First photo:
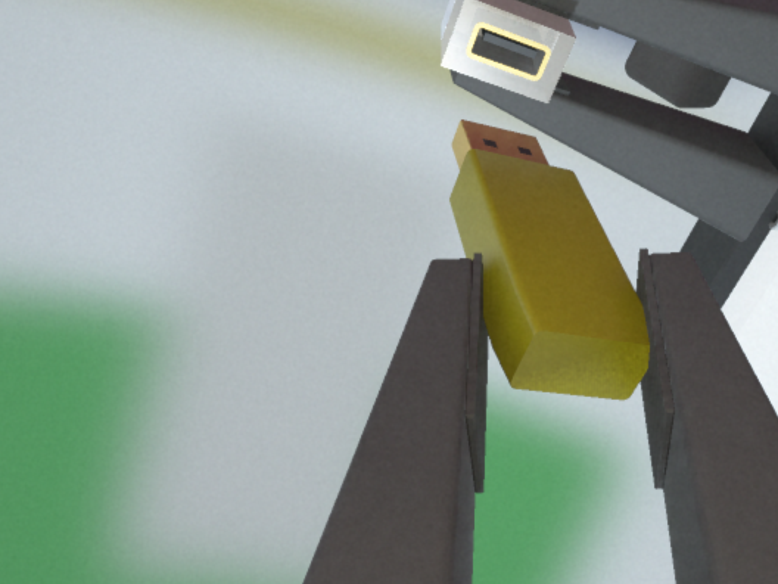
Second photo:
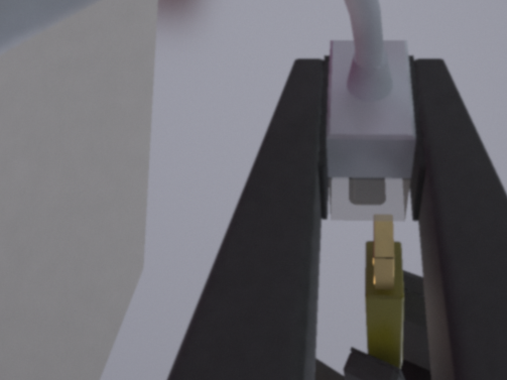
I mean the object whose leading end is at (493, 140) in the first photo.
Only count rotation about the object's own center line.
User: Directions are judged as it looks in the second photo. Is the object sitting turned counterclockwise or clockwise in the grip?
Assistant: counterclockwise
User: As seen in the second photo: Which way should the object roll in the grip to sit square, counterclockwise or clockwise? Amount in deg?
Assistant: clockwise, 23.4°
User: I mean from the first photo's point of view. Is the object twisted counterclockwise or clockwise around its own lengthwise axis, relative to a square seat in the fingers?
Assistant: clockwise
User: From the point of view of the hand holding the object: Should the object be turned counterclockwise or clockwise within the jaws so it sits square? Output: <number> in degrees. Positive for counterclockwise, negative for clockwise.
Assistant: 23.4
